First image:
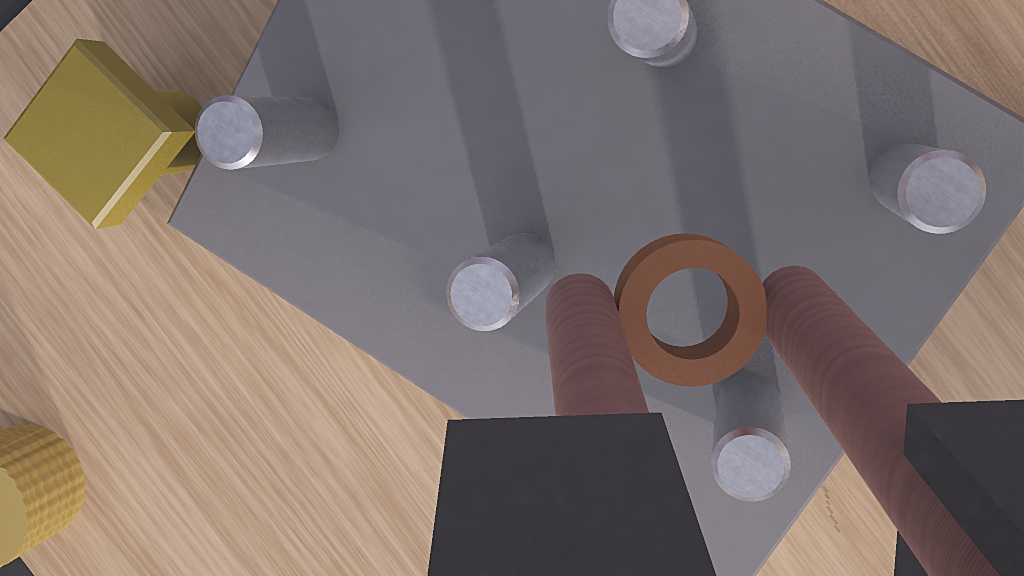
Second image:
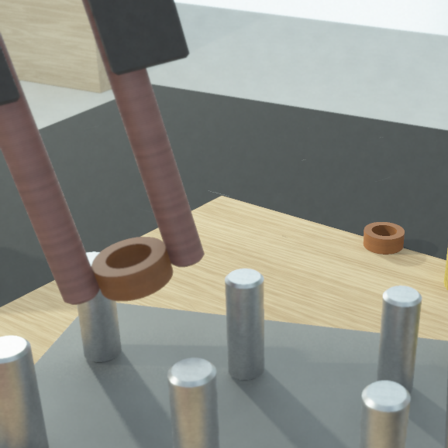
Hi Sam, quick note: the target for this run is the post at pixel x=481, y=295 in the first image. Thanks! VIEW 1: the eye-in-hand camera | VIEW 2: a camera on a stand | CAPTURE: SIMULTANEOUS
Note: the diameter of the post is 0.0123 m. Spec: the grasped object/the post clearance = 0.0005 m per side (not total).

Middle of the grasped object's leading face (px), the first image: (683, 303)
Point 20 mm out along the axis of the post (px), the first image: (448, 318)
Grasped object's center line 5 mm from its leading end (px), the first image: (688, 309)
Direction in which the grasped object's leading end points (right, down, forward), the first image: [0.00, -0.16, 0.99]
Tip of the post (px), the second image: (244, 276)
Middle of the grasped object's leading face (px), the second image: (137, 280)
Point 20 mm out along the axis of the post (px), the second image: (243, 219)
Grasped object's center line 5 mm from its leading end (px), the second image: (132, 266)
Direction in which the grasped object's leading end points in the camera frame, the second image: [0.13, 0.84, 0.53]
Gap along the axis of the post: 4.4 mm
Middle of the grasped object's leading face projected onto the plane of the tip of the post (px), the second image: (138, 293)
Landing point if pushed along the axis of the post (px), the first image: (684, 298)

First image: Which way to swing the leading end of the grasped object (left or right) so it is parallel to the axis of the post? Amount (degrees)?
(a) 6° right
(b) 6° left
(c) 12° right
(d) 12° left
c

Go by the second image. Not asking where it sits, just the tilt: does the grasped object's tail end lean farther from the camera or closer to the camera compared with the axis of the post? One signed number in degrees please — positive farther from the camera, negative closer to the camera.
-2
